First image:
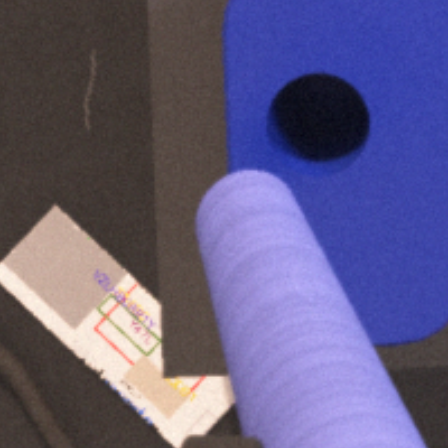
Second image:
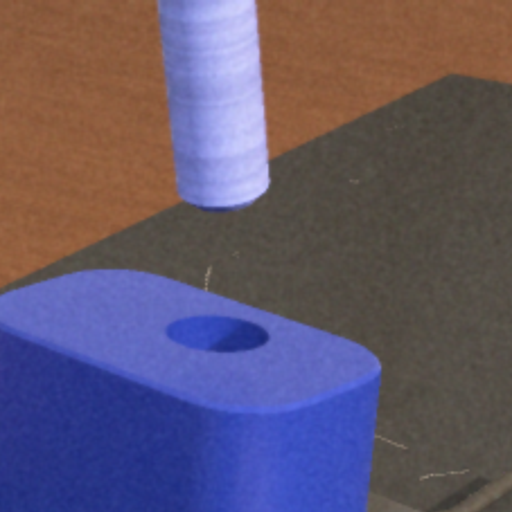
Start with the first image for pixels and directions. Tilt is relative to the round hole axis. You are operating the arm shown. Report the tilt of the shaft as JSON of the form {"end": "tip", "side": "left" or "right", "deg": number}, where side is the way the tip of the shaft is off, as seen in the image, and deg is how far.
{"end": "tip", "side": "left", "deg": 12}

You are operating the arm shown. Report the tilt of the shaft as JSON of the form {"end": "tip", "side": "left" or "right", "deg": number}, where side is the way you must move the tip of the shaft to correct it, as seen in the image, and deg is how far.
{"end": "tip", "side": "right", "deg": 12}

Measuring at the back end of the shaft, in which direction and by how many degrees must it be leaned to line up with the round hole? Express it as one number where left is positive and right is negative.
+12°

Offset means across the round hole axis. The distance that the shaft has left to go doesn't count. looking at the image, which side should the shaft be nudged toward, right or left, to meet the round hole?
right

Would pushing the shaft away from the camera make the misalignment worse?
Yes

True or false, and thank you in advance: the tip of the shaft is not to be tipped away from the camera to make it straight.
True

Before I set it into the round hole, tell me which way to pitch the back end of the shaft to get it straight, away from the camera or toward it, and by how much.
Away from the camera by 5°

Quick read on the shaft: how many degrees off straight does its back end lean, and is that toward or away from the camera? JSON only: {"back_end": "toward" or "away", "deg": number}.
{"back_end": "toward", "deg": 5}
